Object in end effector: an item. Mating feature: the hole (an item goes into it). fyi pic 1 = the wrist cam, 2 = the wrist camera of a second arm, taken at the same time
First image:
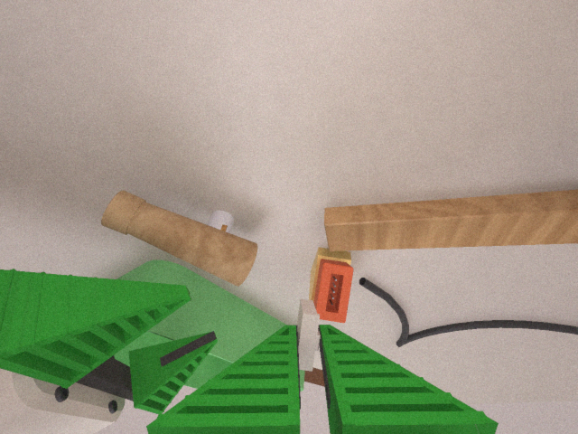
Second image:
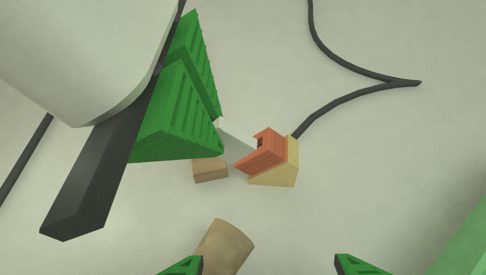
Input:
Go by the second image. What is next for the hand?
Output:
Tilt the item's rear end 2° nearer to the camera, pivoting on its leading end. Move the item 0.38 cm toward the top of the picture and 1.72 cm further from the camera. Then slide it straight in.

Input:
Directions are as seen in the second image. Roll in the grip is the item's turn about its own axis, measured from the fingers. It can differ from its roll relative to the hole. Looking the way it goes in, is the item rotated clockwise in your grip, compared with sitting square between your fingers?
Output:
Yes

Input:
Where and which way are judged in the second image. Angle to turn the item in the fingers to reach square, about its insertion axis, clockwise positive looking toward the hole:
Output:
-9°
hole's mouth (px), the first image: (334, 293)
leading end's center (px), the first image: (303, 320)
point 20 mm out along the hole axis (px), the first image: (343, 308)
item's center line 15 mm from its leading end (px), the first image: (306, 334)
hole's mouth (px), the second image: (250, 147)
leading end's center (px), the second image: (244, 152)
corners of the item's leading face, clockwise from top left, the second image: (233, 155), (257, 140), (256, 149), (232, 164)
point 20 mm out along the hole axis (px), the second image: (221, 130)
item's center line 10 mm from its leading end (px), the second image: (227, 143)
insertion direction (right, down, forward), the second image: [0.74, 0.45, 0.49]
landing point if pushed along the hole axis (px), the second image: (262, 163)
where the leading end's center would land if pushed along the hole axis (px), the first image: (302, 310)
